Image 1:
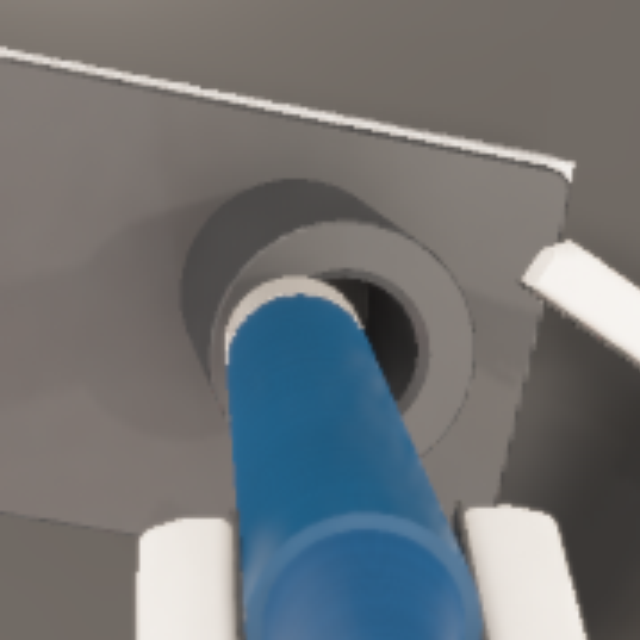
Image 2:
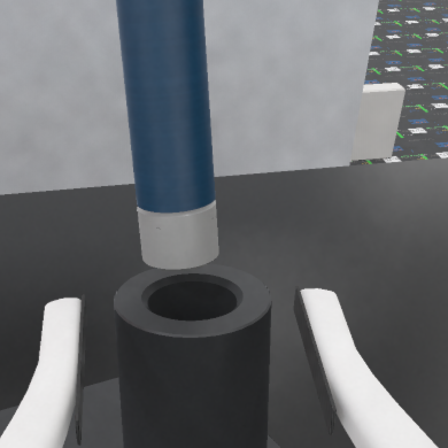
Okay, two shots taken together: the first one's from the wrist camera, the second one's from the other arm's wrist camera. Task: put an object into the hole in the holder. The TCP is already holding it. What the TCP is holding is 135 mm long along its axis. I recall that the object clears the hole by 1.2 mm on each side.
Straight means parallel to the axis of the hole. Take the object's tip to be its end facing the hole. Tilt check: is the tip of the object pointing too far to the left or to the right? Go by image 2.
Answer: right

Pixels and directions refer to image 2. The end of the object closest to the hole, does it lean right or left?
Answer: It leans right.

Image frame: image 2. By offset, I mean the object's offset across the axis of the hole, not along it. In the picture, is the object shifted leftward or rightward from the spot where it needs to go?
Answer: It's shifted leftward.

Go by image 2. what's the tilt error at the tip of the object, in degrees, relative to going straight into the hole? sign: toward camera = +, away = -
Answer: +3.4°

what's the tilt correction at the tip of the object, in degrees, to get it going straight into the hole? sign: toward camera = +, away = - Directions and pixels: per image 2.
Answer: -3.4°

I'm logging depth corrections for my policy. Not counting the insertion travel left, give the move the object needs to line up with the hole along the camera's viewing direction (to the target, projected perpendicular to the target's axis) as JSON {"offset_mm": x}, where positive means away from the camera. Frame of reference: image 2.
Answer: {"offset_mm": -7.2}
